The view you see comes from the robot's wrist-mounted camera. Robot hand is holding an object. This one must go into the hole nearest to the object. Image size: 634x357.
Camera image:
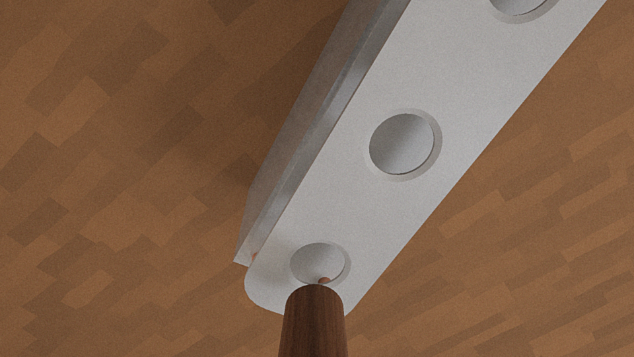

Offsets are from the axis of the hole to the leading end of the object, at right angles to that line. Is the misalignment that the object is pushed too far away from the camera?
Yes
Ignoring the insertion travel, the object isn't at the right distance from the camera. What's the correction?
Bring it closer to the camera.
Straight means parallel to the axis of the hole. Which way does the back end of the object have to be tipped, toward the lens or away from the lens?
Away from the lens
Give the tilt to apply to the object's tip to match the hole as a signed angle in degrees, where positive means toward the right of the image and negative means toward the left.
-3°
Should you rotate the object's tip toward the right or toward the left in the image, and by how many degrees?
Toward the left, 3°
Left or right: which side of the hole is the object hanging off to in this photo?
left
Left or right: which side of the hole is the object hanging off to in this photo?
left
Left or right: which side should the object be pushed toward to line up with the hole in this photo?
right
